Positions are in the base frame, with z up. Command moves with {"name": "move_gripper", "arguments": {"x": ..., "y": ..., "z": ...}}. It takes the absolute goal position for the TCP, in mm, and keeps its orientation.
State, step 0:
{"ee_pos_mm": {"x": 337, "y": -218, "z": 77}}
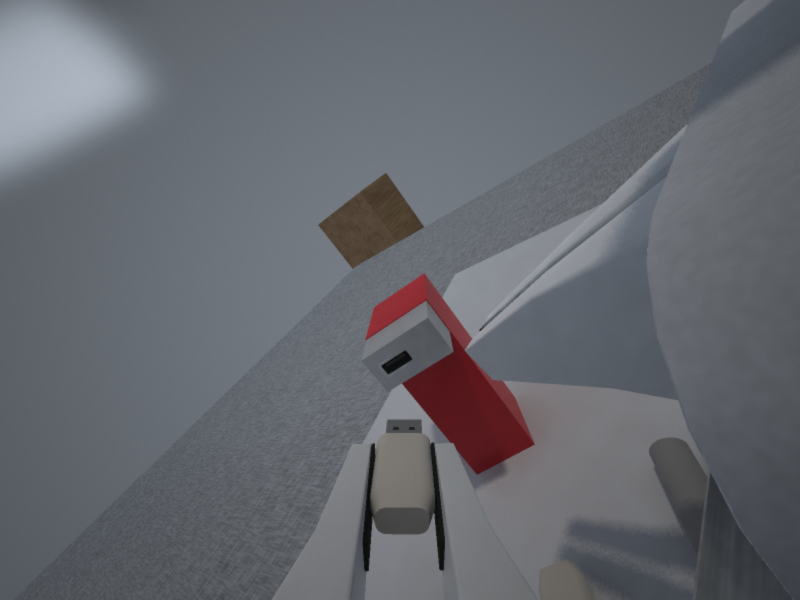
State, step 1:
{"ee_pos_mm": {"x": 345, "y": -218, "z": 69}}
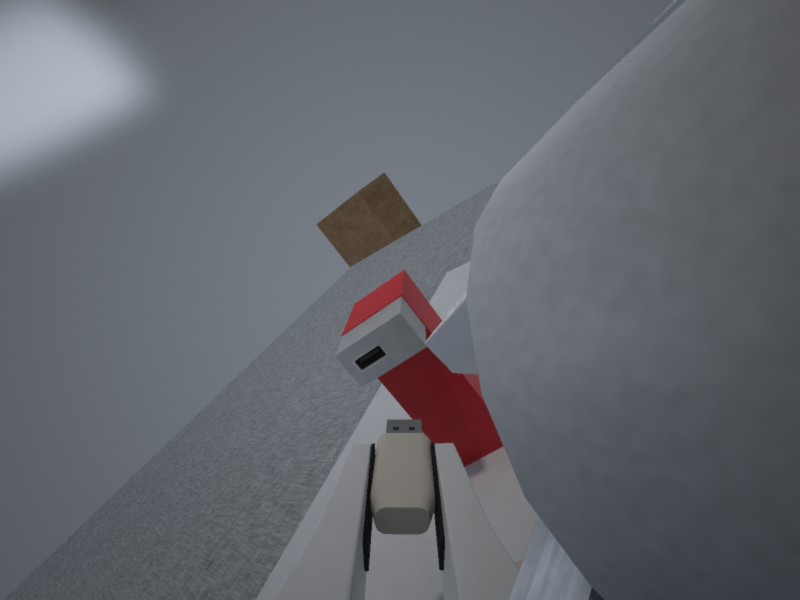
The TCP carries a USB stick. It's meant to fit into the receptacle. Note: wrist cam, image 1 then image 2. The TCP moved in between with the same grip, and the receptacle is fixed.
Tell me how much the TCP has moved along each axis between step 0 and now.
{"x": 8, "y": 0, "z": -8}
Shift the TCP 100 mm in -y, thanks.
{"name": "move_gripper", "arguments": {"x": 345, "y": -318, "z": 69}}
